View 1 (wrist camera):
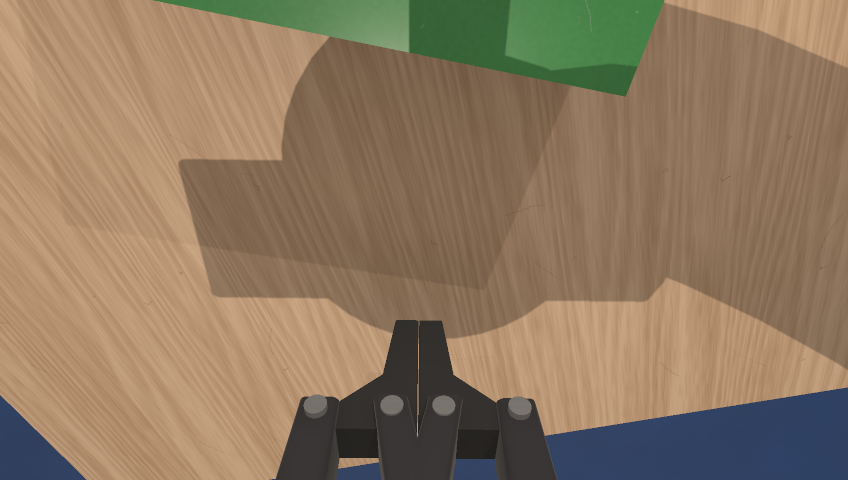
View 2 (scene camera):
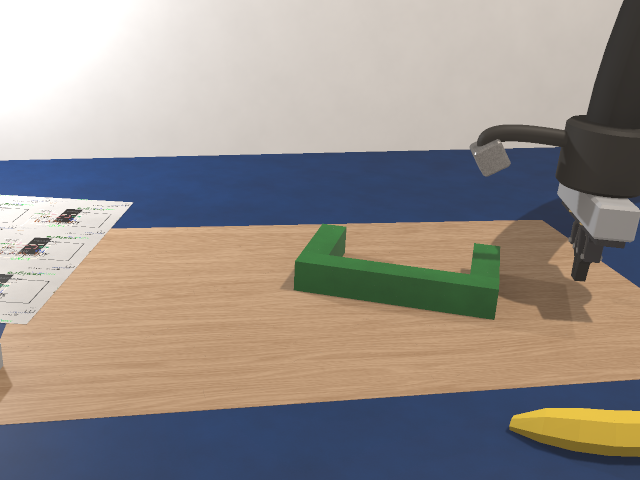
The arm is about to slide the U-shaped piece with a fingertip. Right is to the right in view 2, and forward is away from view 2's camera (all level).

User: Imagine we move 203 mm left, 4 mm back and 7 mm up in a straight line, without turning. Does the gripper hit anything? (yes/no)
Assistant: yes
